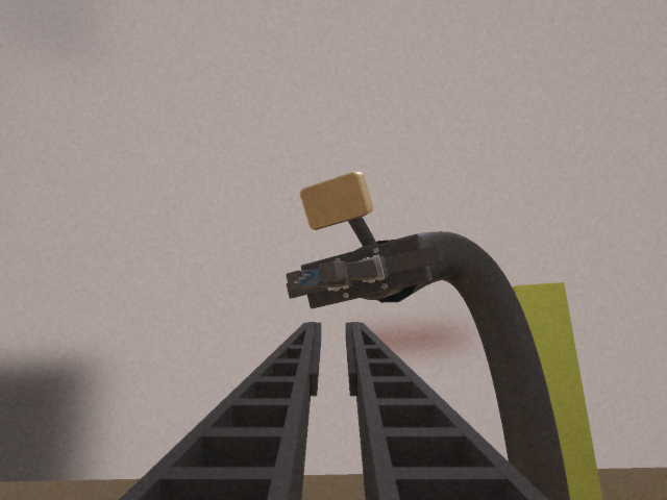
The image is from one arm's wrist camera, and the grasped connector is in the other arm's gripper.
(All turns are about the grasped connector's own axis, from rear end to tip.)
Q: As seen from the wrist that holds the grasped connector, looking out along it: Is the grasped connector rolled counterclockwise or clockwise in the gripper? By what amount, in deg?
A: Clockwise, 20°
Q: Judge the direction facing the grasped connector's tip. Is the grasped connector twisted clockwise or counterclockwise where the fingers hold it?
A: Counterclockwise
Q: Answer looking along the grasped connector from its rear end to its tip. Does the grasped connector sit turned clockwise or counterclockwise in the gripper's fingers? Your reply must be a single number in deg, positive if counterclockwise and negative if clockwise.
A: -20
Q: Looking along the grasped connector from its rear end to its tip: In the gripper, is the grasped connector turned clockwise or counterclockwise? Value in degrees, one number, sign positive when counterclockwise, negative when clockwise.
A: -20
